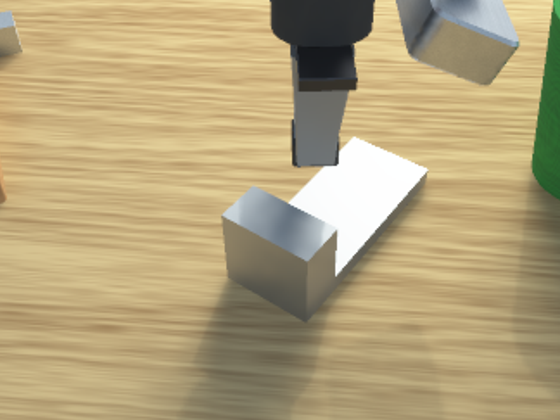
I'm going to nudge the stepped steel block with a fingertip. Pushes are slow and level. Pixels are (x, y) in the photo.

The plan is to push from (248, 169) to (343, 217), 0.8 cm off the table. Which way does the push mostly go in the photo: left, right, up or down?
right

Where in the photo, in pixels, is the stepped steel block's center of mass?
(312, 230)

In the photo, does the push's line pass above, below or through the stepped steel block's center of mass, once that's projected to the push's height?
Above it

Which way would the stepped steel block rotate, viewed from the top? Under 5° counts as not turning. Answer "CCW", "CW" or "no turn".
CW
